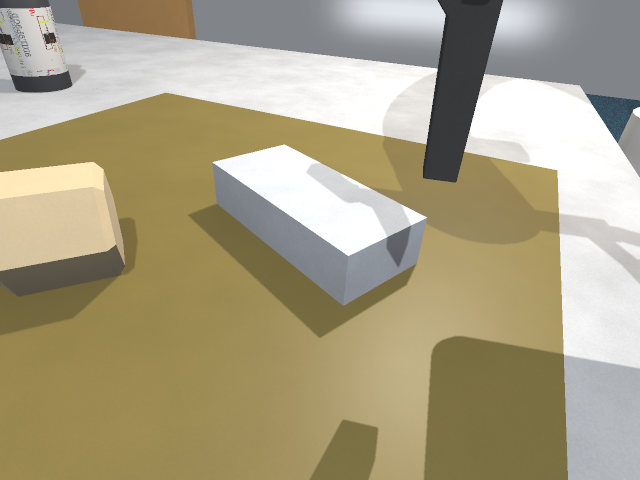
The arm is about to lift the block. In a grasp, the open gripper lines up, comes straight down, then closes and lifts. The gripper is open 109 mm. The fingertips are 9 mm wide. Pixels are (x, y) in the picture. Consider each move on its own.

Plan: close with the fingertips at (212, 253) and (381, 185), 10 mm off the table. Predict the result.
It's held firmly, and lifts cleanly.

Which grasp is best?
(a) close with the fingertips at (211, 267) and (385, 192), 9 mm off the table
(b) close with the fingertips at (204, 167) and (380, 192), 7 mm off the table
(a)

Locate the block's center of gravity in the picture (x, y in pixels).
(308, 209)

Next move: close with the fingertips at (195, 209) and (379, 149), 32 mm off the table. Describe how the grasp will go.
The fingers miss it, and close on air.

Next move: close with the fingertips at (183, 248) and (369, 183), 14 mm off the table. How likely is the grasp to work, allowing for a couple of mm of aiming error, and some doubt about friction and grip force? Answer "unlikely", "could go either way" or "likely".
likely

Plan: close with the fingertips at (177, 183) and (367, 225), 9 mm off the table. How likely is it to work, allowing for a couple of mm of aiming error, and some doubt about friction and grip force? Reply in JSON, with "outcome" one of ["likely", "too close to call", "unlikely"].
{"outcome": "unlikely"}

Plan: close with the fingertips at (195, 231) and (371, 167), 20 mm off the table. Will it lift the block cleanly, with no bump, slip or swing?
Yes.

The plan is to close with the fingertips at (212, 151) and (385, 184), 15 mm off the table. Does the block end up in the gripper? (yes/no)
no

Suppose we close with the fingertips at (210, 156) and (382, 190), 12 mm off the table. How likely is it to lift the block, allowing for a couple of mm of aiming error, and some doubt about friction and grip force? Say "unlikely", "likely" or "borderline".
unlikely

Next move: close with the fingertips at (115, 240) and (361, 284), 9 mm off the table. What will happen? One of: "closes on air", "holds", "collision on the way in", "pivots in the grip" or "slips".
collision on the way in

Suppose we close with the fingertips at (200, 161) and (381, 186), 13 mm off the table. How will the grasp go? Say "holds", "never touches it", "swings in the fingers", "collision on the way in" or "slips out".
slips out

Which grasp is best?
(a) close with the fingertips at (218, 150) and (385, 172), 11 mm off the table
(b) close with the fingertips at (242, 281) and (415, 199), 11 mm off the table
(b)
